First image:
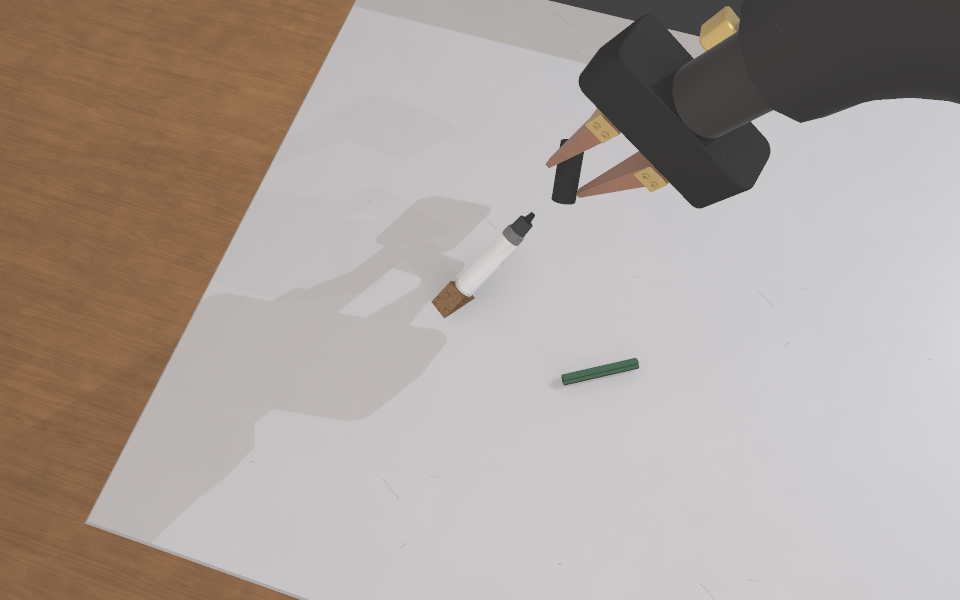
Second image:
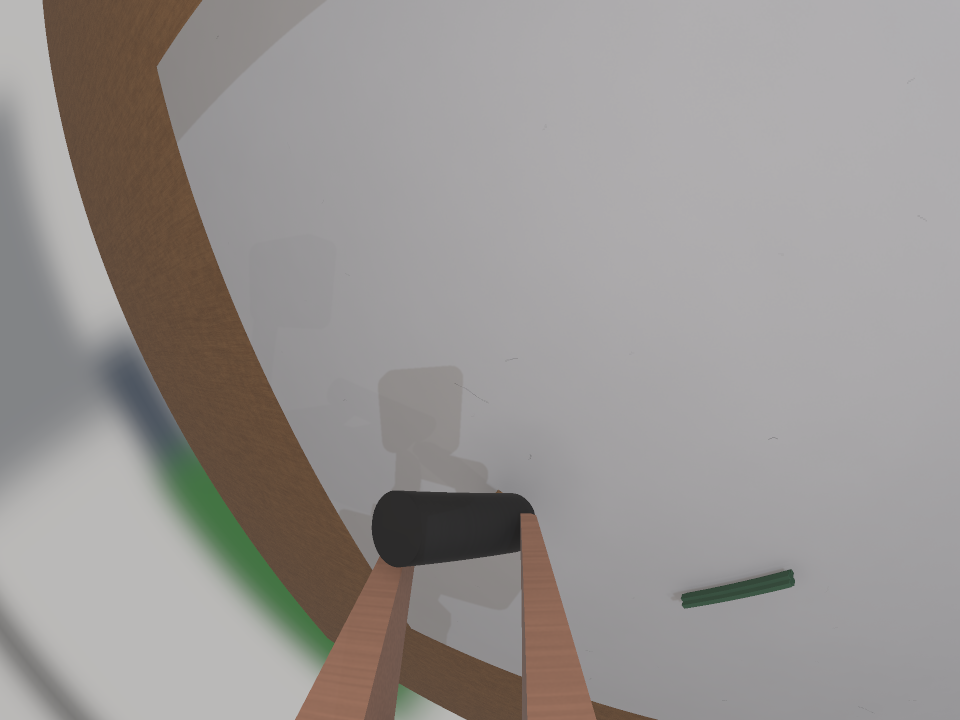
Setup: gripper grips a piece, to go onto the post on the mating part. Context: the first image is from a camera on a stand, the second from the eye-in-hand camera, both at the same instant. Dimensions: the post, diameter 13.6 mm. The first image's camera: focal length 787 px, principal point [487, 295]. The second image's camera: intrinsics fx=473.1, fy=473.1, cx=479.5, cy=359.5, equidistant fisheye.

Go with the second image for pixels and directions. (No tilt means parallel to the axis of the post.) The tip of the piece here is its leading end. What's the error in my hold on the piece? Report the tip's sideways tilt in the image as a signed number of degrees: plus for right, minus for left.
34°
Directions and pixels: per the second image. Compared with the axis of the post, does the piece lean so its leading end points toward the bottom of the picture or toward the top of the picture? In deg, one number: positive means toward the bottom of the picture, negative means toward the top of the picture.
0
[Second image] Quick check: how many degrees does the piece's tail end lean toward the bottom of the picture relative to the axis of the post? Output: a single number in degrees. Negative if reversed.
0
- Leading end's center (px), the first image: [563, 200]
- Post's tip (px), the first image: [533, 213]
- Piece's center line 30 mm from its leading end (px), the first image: [569, 162]
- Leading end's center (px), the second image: [511, 522]
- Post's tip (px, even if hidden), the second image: [485, 521]
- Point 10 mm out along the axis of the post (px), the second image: [482, 523]
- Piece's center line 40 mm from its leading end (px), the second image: [410, 528]
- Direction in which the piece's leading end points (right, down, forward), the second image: [0.65, 0.22, 0.73]
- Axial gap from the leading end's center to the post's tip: 22.5 mm
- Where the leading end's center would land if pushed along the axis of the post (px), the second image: [514, 519]
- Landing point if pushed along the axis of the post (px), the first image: [543, 222]
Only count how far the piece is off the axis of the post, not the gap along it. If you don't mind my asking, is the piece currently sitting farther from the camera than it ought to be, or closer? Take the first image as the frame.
farther
